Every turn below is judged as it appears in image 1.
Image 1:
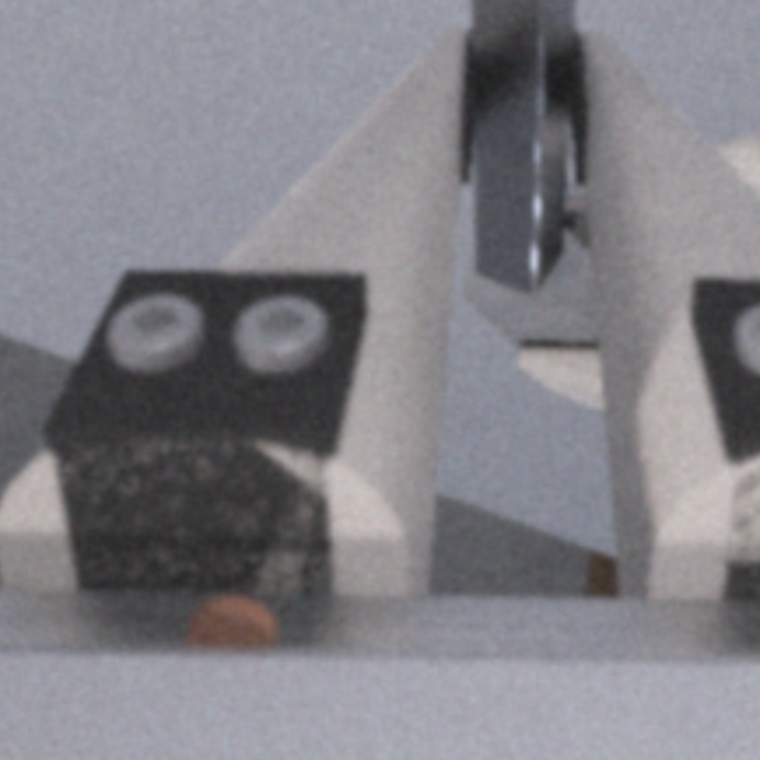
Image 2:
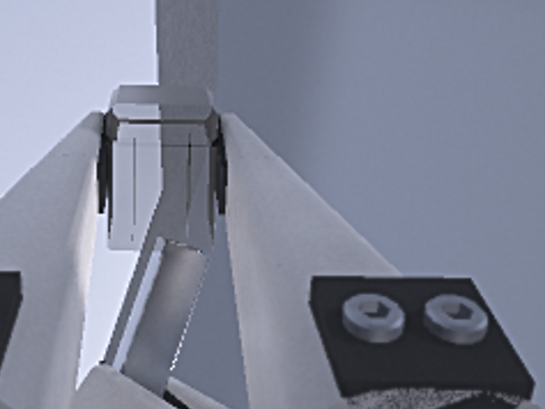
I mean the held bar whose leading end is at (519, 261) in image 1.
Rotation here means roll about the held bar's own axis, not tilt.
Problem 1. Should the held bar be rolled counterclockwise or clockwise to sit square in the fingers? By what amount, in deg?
counterclockwise, 25°
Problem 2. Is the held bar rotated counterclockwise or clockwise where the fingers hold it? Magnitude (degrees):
clockwise, 25°
